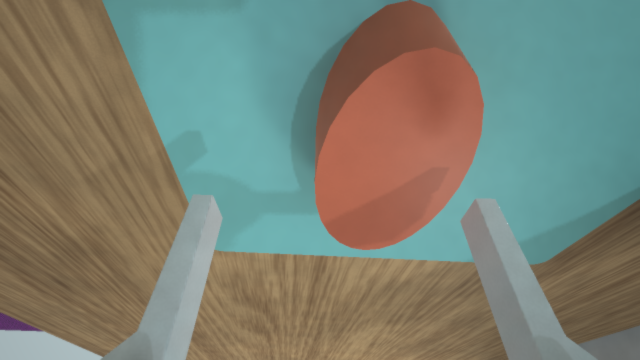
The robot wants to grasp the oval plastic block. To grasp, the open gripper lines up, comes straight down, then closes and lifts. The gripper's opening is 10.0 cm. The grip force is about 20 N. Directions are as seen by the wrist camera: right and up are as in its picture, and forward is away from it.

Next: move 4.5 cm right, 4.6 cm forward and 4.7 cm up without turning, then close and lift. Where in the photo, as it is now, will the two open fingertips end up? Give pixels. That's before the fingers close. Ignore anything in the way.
(328, 114) and (508, 117)

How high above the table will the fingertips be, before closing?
0.0 cm

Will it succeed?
No

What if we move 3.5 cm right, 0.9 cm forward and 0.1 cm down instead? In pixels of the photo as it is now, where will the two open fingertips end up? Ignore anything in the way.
(307, 208) and (539, 211)

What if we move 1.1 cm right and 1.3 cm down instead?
(245, 240) and (494, 243)

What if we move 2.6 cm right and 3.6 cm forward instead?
(291, 201) and (482, 203)

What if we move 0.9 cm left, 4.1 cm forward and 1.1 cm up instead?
(228, 179) and (413, 182)

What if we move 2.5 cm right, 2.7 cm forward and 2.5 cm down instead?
(286, 253) and (489, 255)

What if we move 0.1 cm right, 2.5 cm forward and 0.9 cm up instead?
(238, 184) and (444, 187)

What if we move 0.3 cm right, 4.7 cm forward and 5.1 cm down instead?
(252, 290) and (430, 292)
